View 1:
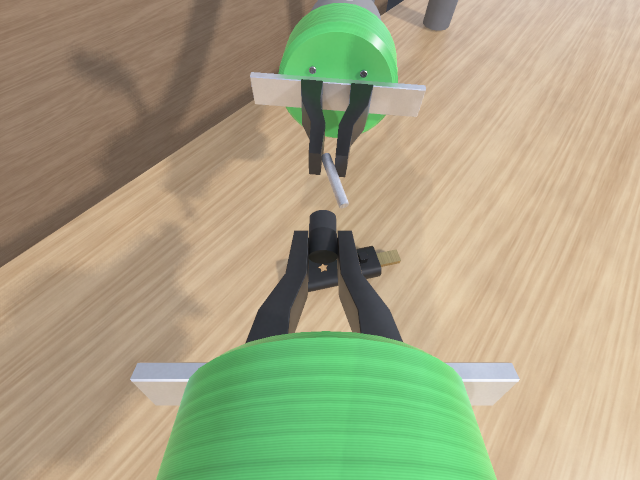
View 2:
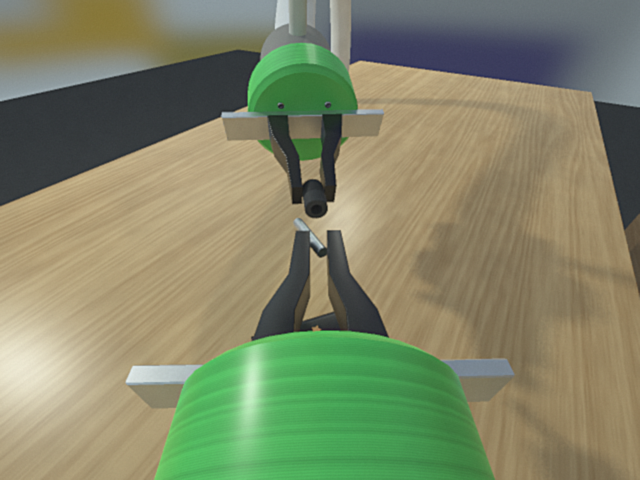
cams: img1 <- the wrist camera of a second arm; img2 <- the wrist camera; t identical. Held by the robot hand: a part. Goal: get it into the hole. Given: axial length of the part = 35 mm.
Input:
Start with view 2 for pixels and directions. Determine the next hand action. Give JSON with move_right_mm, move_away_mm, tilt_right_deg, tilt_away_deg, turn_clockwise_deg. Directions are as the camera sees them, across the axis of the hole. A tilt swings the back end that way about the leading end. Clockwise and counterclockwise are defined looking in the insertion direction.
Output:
{"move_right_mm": 12.0, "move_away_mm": -0.3, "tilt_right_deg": -18, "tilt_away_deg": 9, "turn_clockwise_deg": 0}
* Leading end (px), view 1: x=344, y=205
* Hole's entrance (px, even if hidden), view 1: x=322, y=217
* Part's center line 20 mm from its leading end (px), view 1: x=333, y=176
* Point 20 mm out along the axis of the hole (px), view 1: x=322, y=188
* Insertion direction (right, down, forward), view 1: [0.00, 0.85, -0.52]
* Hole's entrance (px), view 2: x=316, y=209
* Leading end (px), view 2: x=297, y=222
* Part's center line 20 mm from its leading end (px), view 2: x=311, y=238
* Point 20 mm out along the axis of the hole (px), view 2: x=320, y=231
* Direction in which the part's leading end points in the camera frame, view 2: [-0.41, -0.48, 0.78]
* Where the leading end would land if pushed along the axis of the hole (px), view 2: x=296, y=213
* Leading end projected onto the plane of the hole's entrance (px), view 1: x=344, y=219

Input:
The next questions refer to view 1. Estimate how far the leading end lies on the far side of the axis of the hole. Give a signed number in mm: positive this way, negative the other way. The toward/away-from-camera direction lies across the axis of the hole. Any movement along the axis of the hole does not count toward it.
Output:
+2.3
